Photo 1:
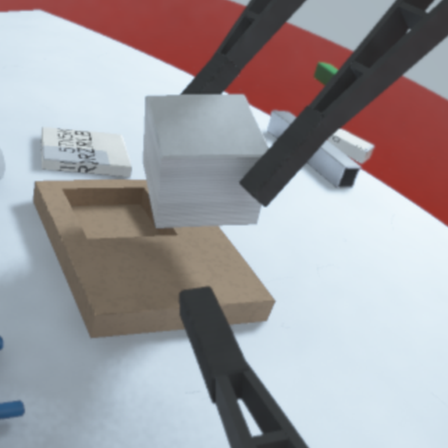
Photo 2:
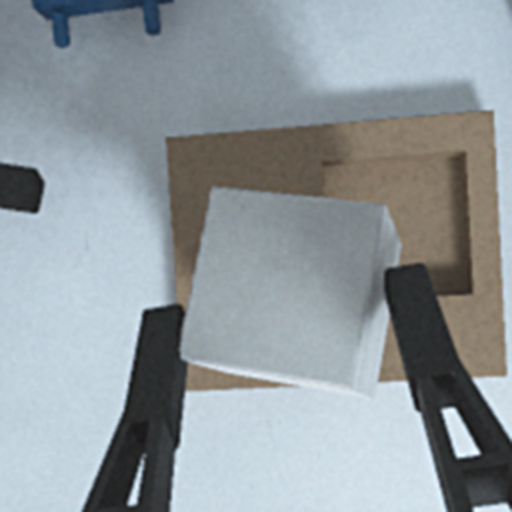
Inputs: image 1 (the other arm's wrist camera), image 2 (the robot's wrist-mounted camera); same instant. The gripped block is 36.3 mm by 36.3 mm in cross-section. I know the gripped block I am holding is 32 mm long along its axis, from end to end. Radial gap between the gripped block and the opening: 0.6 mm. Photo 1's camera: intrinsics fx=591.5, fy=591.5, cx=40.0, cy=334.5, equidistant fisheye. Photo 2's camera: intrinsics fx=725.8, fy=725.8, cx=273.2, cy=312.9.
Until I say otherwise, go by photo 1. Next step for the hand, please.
Tilt the gripped block's rear end 6 degrees right and 14 degrees to the far side, pivoting on its bottom. Twist it 13 degrees counterclockwise, as seen from its rear end. Move the gripped block 28.0 mm left and 10.2 mm to the far side. Then push it straight in.

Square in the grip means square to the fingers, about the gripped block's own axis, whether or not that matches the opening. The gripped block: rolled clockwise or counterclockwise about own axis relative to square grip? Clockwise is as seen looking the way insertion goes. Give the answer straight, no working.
Clockwise

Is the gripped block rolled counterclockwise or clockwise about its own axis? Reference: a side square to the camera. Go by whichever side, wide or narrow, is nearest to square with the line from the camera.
Counterclockwise
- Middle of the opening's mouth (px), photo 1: (118, 210)
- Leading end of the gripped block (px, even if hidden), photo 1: (197, 192)
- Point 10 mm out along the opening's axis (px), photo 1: (122, 189)
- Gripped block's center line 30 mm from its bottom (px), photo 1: (206, 126)
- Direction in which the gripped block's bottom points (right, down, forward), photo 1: [0.08, 0.57, 0.82]
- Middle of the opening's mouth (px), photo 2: (397, 227)
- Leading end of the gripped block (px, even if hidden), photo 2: (312, 310)
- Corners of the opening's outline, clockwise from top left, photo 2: (321, 161), (466, 150), (473, 294), (329, 303)
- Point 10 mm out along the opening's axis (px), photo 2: (399, 224)
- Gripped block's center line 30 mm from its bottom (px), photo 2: (279, 284)
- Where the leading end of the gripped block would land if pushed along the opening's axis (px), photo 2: (316, 307)
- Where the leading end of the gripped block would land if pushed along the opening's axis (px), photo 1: (184, 240)
